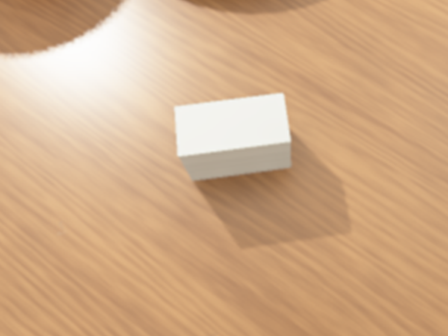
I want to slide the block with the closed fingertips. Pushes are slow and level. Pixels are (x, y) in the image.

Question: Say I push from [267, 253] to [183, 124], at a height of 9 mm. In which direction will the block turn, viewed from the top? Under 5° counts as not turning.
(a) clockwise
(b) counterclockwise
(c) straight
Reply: a
